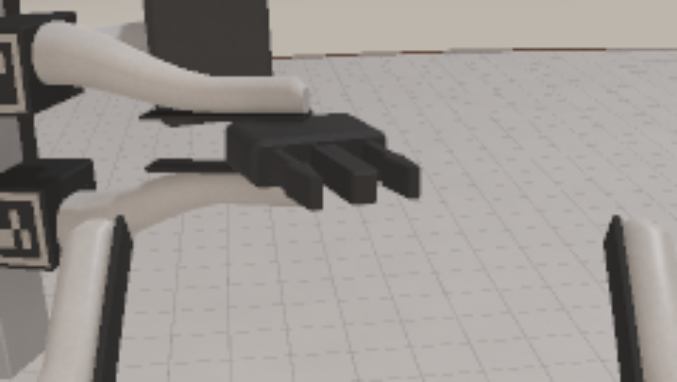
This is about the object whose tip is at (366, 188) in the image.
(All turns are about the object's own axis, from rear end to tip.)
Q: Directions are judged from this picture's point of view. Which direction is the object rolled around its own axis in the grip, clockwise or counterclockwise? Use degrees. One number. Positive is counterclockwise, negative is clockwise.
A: -4.0

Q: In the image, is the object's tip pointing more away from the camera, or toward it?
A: Toward
